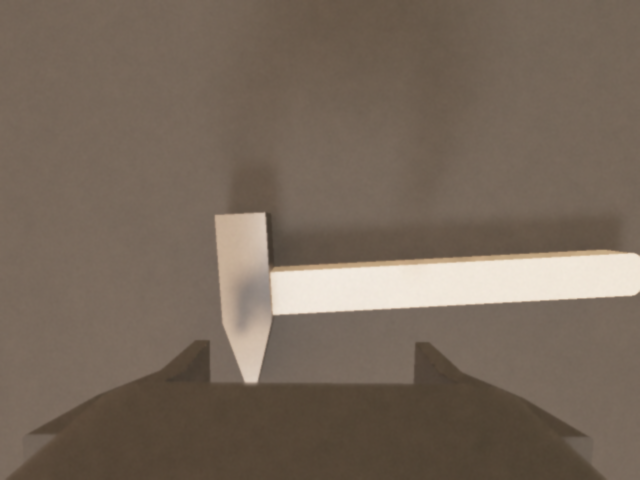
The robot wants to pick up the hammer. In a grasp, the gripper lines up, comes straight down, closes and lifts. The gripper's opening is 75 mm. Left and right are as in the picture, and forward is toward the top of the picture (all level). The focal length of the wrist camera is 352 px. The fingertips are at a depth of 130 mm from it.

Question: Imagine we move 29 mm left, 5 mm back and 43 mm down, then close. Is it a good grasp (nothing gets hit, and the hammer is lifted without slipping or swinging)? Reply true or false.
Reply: true

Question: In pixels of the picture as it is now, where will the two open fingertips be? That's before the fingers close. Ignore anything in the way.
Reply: (176, 340) and (330, 342)

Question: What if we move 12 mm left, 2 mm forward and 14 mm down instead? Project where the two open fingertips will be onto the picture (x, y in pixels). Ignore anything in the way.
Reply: (189, 347) and (374, 349)

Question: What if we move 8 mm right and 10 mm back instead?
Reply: (232, 393) and (434, 394)

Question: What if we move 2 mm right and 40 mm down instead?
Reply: (238, 331) and (394, 333)

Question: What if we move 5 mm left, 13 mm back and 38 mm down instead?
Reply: (224, 359) and (381, 361)

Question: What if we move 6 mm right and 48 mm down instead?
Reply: (250, 326) and (399, 327)

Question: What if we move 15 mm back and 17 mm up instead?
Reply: (195, 436) and (427, 437)
